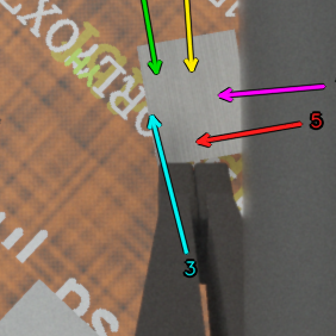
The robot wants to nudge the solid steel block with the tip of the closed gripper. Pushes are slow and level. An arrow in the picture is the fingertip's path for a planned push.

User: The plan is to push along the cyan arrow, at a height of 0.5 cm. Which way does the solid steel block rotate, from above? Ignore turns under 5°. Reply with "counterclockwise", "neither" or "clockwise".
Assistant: clockwise
